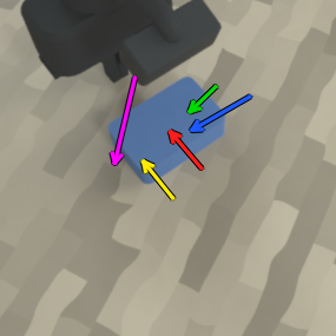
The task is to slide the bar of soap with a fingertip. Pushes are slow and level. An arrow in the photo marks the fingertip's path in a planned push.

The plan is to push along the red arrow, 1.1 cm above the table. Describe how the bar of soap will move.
It slides along with almost no turn.
